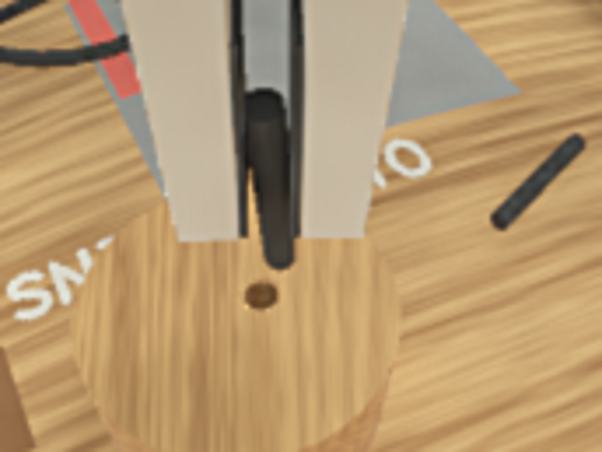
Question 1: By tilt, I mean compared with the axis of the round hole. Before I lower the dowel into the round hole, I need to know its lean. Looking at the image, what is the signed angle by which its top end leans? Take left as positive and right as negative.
2°

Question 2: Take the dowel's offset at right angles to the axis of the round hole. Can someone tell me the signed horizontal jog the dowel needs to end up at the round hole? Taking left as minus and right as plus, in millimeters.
-3.3 mm

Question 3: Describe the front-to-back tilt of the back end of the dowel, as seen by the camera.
Leaning toward the camera

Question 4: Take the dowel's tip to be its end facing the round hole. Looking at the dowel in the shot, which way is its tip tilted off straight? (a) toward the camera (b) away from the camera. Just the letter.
b

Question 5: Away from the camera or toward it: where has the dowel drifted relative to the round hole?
Toward it

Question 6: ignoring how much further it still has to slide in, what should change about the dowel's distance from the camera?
make it farther
